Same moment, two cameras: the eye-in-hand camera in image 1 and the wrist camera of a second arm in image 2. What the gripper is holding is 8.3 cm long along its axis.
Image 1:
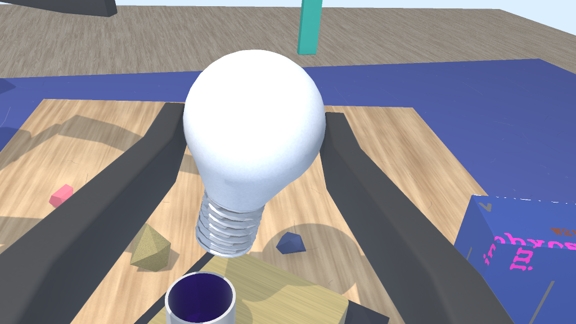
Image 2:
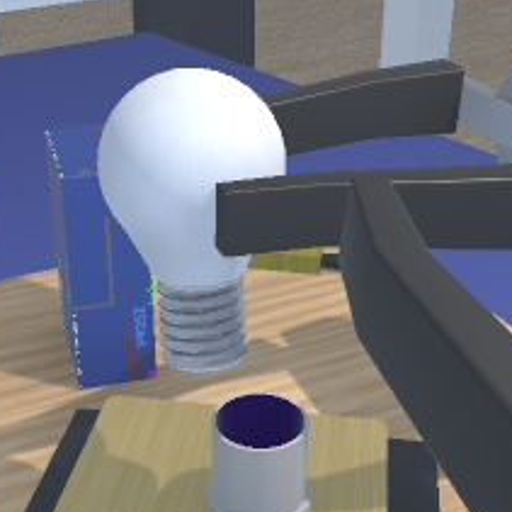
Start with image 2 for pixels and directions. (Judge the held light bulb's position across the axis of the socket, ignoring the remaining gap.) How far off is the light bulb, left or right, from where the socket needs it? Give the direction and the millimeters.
16 mm left

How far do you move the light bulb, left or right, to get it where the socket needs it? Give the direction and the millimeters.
16 mm right

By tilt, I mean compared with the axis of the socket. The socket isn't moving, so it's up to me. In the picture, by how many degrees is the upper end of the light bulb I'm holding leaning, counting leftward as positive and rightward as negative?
3°

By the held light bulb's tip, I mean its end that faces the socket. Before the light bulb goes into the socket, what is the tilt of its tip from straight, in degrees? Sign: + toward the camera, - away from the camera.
+10°

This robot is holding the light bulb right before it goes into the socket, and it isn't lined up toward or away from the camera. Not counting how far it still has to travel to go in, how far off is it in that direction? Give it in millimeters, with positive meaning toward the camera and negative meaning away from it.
-3 mm

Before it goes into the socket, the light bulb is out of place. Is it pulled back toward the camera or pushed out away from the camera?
Pushed out
